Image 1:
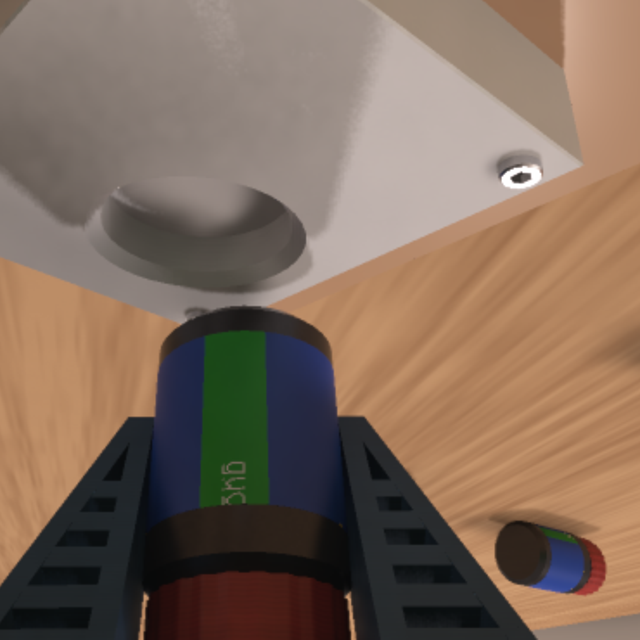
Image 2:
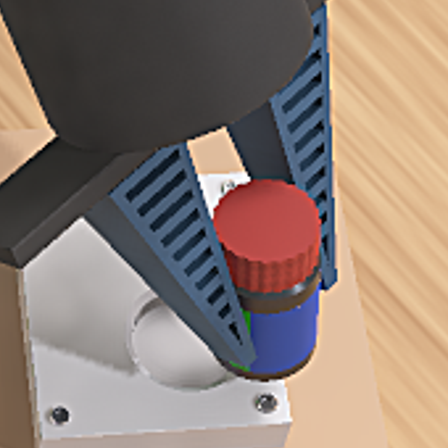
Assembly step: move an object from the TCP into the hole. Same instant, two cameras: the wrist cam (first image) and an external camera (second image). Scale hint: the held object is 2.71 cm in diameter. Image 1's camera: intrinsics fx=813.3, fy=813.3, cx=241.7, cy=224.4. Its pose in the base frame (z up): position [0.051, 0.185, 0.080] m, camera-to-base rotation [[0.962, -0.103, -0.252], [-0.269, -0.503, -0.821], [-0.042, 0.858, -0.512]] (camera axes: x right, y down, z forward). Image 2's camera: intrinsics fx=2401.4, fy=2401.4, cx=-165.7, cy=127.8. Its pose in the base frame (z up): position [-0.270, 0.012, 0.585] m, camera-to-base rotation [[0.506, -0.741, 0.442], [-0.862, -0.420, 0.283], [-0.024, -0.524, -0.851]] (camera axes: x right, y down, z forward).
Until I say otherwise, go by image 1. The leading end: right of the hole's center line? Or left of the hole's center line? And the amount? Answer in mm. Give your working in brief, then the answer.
Leading end at [245, 347], hole at [195, 238]
Gap along the axis ≈ 9.7 mm
Pushed straight in, it lands at [248, 292]
Its miss has a component of 55.3 px right
Scale that way ≈ 6.41 px/mm
Offset = 55.3 / 6.41 = 8.6 mm
So: 8.6 mm right
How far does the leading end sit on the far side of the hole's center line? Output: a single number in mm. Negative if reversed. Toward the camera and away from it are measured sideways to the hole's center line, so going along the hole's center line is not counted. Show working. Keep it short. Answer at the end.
Image 1: leading end at [245, 347], hole at [195, 238]
Image 2: leading end at [262, 342], hole at [186, 335]
Let g be the gap along the axis, d the offset away from image 1's camera, and s the offset to the right in image 1
s ≈ 8.6 mm
In image 1 it looks 16.7 mm out along the axis: 0.87 g + 0.49 d - 0.02 s = 16.7
In image 2 it looks 19.0 mm across the axis (right is positive): 0.84 d + 0.55 s = 19.0
Solving: g = 9.8 mm, d = 17.0 mm
So: 17.0
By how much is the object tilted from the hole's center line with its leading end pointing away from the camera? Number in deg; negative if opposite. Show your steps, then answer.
If it were straight, the object would be seen about 68° from end-on
It's seen about 58° from end-on
Its tail end leans 68 - 58 = 10° closer to the camera, so its leading end points farther from the camera
So: 10
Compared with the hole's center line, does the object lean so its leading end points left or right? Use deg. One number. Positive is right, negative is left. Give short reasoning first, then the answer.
Leading end at [245, 347]
30 mm back along its center line: [246, 537]
If it were straight, that would be at [237, 548]
The difference has a component of 7.5 px right
At about 7.27 px/mm, that's 7.5 / 7.27 = 1.0 mm
Its tail end leans asin(1.0 / 30) = 2° that way, so its leading end points left
So: -2
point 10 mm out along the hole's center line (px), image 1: [190, 300]
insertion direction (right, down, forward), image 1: [0.04, -0.86, 0.51]
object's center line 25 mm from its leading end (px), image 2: [264, 283]
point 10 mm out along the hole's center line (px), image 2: [190, 317]
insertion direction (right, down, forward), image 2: [0.02, 0.52, 0.85]
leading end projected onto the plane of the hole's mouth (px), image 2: [257, 359]
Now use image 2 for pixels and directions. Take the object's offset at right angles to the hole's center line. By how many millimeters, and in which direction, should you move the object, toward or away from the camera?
1.5 mm away from the camera
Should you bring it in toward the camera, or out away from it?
Out away from it
